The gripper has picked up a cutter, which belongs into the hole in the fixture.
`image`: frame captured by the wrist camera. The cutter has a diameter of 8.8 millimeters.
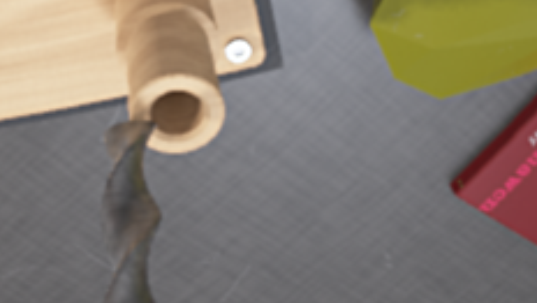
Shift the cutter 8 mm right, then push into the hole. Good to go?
Not yet. Tilt the cutter's back end 4 deg toward the camera, pivoting on its leading end. Then make that move, and slide it straight in.
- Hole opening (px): [177, 115]
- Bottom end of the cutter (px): [129, 130]
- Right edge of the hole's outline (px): [205, 113]
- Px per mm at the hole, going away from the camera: 5.0
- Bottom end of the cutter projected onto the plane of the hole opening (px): [129, 122]
